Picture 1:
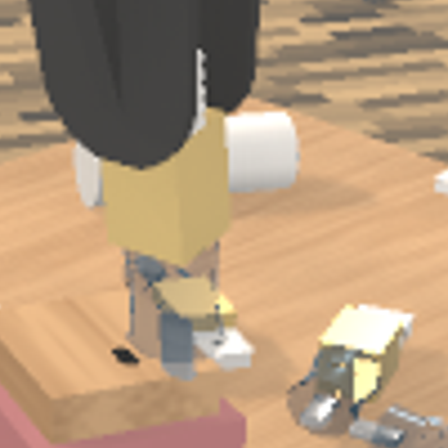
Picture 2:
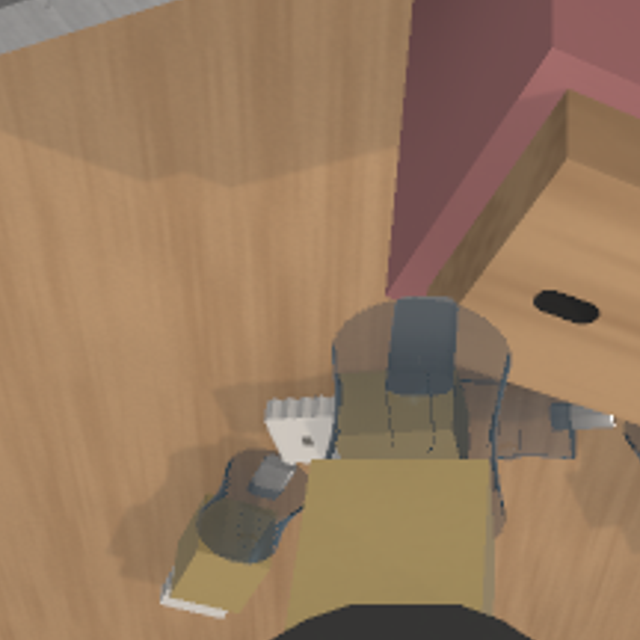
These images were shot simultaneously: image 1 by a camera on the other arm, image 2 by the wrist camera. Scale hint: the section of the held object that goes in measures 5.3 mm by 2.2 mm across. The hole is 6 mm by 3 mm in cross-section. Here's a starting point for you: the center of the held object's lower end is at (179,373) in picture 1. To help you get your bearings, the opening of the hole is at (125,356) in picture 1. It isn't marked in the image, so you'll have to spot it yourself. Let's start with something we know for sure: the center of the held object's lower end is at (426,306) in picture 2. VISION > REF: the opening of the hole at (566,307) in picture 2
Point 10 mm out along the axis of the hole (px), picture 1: (128,295)
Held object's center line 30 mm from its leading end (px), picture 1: (166,189)
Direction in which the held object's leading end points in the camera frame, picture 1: [0.11, 0.84, 0.52]
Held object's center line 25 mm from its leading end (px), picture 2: (404,537)
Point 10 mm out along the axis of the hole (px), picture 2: (565,403)
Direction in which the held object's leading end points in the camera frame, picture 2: [0.00, -0.76, 0.66]
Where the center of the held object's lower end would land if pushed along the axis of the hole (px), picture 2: (428,284)
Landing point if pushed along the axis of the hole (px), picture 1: (178,388)
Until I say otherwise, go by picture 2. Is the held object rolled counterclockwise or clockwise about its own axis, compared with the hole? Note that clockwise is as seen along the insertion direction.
Counterclockwise
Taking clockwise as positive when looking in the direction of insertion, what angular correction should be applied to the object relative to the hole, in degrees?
28°
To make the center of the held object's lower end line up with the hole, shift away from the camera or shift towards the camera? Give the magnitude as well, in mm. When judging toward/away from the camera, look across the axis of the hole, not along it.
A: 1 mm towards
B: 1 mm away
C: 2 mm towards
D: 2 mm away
D
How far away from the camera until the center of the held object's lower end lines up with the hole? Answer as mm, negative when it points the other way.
2
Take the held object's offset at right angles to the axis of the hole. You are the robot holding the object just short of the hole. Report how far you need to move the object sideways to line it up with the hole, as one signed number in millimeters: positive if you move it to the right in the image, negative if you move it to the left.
+12 mm
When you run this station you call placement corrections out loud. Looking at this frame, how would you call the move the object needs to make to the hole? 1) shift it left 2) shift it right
2
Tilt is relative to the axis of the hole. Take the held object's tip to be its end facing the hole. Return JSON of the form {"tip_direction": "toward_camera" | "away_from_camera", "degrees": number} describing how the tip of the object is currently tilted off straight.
{"tip_direction": "away_from_camera", "degrees": 10}
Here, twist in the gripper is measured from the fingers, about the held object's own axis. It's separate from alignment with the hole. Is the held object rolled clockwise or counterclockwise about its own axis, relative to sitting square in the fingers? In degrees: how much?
0 degrees
